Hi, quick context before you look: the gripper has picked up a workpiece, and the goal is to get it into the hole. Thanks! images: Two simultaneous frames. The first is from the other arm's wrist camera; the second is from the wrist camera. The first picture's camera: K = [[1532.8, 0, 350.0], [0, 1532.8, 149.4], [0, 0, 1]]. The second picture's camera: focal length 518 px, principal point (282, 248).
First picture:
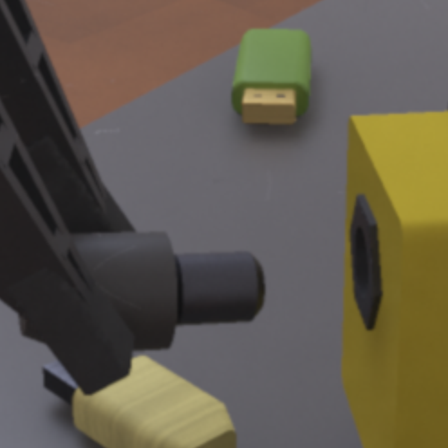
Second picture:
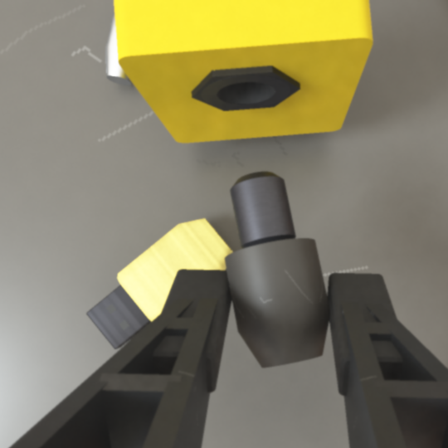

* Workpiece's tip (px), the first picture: (258, 286)
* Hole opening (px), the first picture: (361, 262)
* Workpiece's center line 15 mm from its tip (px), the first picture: (158, 290)
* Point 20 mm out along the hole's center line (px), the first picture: (227, 271)
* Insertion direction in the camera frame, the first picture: [0.98, -0.05, 0.18]
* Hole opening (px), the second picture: (246, 93)
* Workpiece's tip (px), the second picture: (255, 178)
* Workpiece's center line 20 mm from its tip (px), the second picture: (276, 282)
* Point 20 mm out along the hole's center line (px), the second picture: (254, 200)
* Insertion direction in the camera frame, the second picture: [-0.08, -0.99, 0.07]
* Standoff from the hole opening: 15 mm
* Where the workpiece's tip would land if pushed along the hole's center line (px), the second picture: (249, 98)
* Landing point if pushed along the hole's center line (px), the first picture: (361, 279)

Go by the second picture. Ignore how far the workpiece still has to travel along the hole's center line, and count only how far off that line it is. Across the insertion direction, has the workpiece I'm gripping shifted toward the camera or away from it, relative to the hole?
It has shifted away from the camera.

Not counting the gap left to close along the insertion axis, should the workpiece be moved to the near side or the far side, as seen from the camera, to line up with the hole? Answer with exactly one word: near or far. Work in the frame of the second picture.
near

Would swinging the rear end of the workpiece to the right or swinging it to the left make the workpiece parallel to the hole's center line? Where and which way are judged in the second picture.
Left

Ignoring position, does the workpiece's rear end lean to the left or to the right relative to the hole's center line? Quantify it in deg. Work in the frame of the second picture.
7° right

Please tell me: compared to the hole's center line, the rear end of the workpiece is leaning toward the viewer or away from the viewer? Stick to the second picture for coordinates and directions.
Toward

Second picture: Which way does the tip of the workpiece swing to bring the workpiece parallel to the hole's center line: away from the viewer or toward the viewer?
Toward
